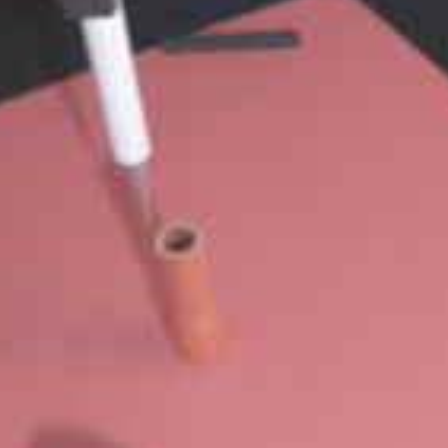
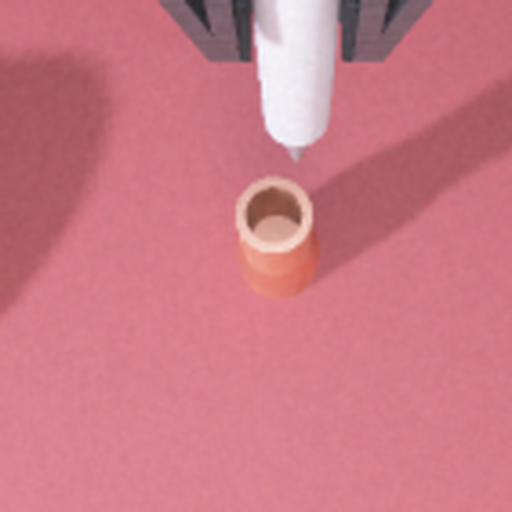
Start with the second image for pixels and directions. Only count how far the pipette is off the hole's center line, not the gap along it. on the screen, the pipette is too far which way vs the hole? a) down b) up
b
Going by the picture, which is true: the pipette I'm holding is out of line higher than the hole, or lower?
higher
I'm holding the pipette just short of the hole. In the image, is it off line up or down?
up
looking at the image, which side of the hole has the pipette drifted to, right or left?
right
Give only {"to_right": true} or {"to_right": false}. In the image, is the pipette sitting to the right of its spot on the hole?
{"to_right": true}
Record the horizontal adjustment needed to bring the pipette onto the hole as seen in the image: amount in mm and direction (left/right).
5 mm left
